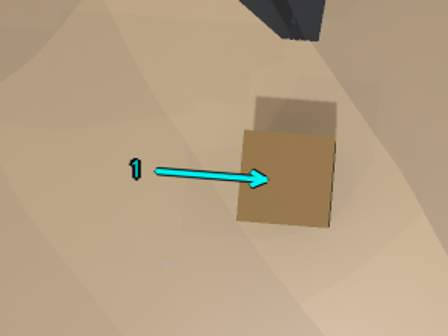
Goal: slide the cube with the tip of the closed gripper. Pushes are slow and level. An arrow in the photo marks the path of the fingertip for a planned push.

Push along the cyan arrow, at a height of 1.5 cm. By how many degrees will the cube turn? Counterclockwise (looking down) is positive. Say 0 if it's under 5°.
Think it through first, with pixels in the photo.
The push goes from [157, 171] to [264, 179].
In the photo, it goes mostly right.
The center of mass is at [290, 181].
The push's line passes through the center of mass.
Pushing right, through the center of mass, slides it with almost no turn.
Answer: 0
